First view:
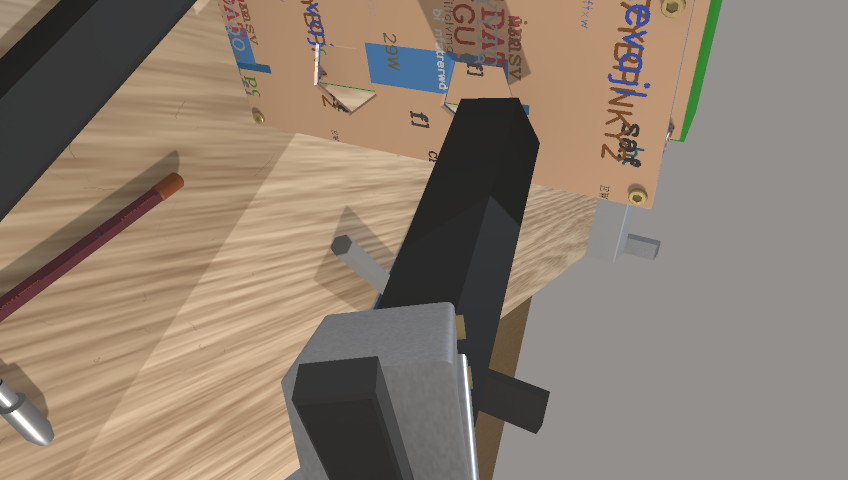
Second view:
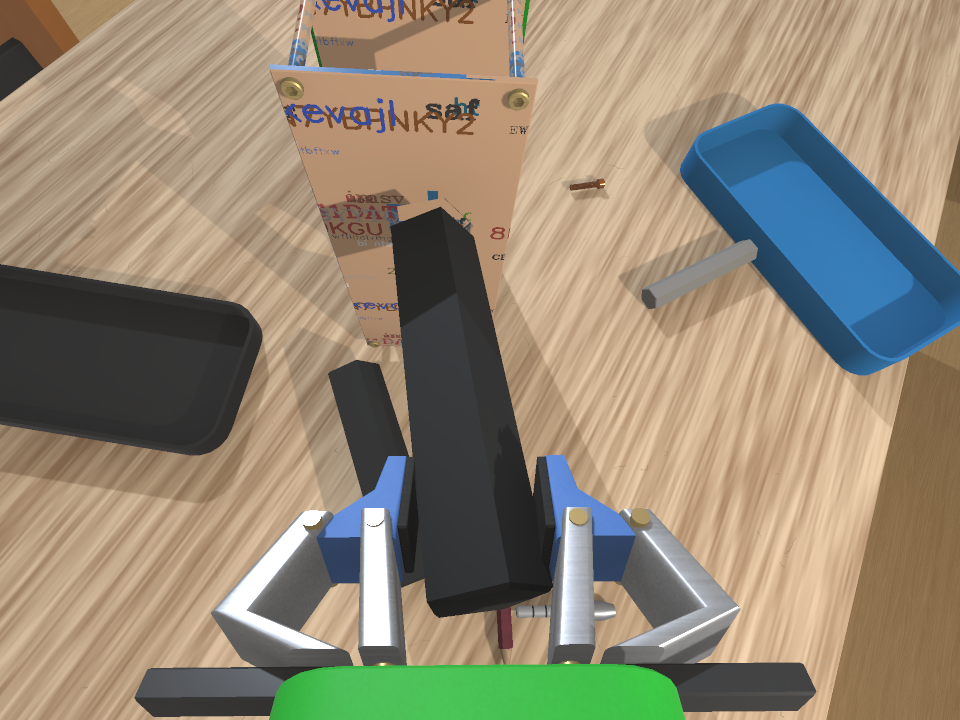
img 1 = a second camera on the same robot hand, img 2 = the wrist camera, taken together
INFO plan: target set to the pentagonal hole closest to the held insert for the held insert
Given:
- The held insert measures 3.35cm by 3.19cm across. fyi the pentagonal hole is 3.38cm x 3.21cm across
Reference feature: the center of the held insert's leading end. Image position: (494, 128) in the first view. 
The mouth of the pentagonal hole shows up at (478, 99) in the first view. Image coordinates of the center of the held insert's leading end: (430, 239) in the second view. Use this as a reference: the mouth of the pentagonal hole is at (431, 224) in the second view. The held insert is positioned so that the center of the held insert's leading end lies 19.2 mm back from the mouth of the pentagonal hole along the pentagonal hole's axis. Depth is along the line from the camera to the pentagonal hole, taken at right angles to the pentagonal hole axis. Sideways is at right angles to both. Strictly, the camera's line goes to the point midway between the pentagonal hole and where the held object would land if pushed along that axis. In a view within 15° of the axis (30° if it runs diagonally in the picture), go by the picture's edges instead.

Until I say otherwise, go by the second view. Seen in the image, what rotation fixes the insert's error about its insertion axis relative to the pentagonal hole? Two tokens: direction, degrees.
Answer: clockwise 3
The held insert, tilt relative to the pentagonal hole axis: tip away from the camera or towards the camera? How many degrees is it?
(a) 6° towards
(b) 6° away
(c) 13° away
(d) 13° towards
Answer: c
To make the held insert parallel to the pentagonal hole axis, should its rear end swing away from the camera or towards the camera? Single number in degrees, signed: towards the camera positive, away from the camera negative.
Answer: -13
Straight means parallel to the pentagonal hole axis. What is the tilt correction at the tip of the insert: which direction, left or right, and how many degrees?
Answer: Right, 8°
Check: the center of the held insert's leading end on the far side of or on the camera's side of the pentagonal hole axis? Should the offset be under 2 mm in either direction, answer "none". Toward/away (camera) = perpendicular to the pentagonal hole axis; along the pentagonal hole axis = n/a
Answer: Camera's side
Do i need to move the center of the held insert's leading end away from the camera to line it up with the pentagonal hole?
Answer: Yes
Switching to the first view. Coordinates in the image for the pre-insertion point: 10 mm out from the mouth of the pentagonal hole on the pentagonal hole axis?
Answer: (467, 110)
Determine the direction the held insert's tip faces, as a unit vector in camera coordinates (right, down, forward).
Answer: [0.27, -0.73, 0.62]
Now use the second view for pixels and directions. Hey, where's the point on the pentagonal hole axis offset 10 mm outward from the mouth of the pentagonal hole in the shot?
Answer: (430, 243)
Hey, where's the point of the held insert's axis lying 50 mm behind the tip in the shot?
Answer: (445, 339)
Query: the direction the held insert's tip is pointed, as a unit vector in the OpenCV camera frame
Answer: [-0.16, -0.82, 0.55]
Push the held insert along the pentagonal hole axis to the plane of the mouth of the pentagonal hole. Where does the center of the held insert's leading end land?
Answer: (431, 201)
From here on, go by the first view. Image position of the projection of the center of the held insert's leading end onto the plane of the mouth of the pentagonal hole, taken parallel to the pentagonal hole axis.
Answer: (514, 106)
